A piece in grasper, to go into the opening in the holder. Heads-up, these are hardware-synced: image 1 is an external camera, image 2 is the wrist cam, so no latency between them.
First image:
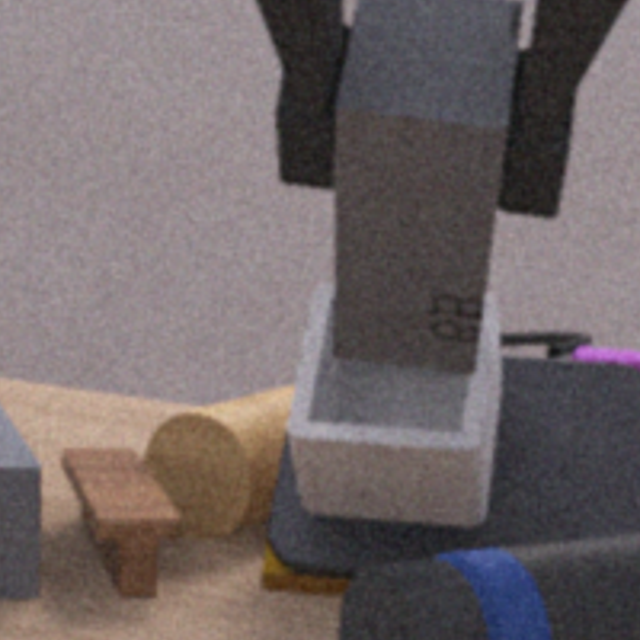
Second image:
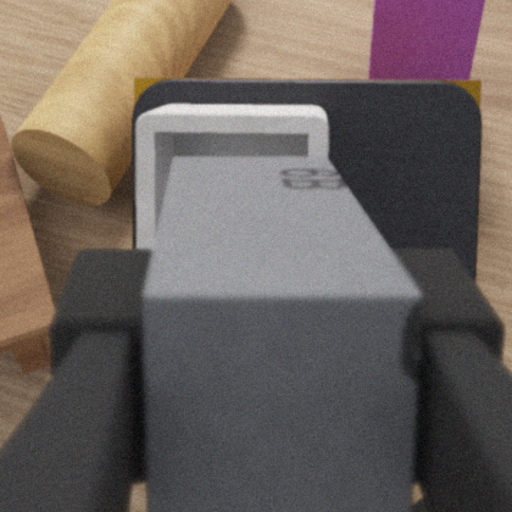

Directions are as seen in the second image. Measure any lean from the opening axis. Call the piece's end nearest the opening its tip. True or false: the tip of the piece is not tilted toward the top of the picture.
False
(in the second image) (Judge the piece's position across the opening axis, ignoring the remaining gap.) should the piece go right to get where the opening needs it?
no
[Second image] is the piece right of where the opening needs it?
yes
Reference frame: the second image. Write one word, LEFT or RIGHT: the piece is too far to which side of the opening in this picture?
RIGHT
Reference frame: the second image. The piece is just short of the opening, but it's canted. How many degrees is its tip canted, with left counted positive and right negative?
+6°
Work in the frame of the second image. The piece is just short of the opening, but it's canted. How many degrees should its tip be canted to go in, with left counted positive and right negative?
-6°
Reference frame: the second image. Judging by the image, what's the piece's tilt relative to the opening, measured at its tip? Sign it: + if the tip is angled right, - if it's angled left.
-6°
